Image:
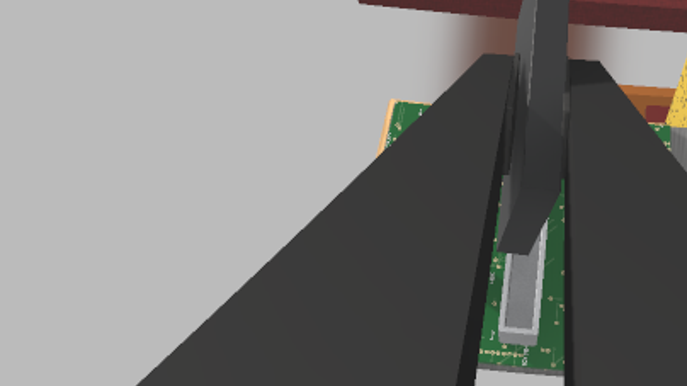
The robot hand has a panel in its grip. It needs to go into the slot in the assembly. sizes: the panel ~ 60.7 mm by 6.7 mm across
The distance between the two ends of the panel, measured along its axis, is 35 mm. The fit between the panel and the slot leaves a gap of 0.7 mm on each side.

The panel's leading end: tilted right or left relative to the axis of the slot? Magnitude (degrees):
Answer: 8 degrees left

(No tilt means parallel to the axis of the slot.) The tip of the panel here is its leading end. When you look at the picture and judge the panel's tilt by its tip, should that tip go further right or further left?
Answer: The tip should go further right.

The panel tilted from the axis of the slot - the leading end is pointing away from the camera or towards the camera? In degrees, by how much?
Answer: 1 degree away

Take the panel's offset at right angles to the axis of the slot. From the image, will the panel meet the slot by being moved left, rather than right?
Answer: No

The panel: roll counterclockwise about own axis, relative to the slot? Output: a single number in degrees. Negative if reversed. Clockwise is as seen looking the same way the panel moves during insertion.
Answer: 1

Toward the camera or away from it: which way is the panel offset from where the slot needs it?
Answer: Toward

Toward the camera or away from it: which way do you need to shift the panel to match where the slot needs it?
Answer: Away
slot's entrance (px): [527, 232]
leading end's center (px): [522, 129]
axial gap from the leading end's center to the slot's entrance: 71.1 mm
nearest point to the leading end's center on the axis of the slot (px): [534, 118]
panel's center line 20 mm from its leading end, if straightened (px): [523, 81]
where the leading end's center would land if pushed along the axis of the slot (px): [518, 241]
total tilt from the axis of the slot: 8 degrees
